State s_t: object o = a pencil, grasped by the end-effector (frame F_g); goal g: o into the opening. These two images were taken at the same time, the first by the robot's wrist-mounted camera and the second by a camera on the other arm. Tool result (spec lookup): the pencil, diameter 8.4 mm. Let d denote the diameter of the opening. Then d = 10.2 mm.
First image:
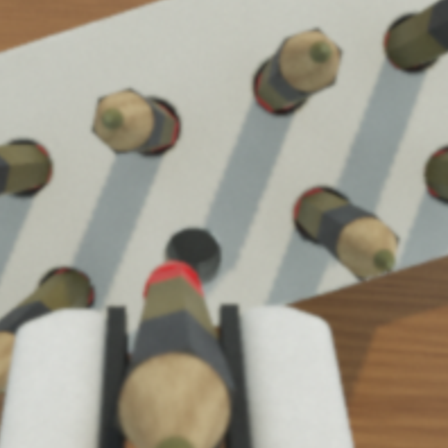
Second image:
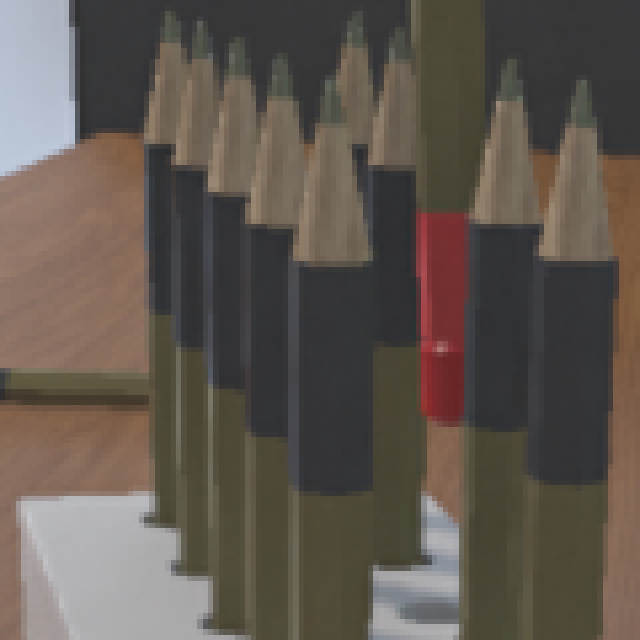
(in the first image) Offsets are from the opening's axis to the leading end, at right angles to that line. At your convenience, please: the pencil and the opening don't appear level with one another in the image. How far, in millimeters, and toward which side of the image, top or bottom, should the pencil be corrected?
Toward the top, 2.0 mm

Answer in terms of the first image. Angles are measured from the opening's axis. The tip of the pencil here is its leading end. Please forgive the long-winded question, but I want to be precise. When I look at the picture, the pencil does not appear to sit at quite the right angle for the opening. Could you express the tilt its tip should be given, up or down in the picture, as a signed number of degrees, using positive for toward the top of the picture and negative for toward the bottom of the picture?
+3°

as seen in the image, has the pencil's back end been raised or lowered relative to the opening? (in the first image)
it's been raised.

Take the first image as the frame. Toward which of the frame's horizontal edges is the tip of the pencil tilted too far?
Toward the bottom edge

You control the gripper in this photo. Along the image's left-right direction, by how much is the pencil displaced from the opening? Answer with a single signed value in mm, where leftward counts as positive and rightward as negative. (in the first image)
+2.4 mm

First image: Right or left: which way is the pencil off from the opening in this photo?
It's off to the left.

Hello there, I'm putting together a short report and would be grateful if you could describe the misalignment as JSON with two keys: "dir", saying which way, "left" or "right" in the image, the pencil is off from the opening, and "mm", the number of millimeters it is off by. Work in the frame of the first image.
{"dir": "left", "mm": 2.4}

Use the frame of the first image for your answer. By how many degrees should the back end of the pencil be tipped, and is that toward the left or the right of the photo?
3°, toward the left.
